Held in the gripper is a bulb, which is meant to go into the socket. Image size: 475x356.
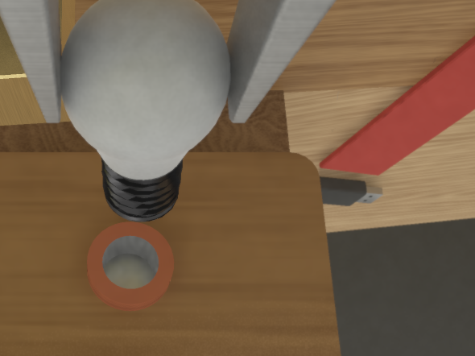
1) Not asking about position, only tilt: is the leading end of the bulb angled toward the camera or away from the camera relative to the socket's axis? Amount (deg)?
toward, 7°

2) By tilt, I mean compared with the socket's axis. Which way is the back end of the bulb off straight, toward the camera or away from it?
Away from the camera, by 7°.

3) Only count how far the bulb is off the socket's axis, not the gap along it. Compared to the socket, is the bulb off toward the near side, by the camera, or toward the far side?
Toward the near side, 8.7 mm.

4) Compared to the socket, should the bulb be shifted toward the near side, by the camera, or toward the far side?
Toward the far side, 8.7 mm.

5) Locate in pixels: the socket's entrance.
(130, 262)

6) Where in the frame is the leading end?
(141, 191)

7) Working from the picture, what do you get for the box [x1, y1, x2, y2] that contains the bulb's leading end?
[106, 162, 175, 221]

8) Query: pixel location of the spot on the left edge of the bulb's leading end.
(107, 187)

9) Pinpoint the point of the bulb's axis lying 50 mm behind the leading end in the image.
(145, 11)

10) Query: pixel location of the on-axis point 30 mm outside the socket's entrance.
(136, 226)

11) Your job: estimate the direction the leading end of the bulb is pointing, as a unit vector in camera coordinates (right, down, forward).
[0.05, 0.43, 0.90]

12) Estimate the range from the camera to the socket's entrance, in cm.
21.6 cm

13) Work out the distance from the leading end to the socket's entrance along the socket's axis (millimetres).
71.1 mm

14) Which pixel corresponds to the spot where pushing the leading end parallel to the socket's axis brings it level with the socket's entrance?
(126, 286)

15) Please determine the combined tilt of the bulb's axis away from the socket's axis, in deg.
8°
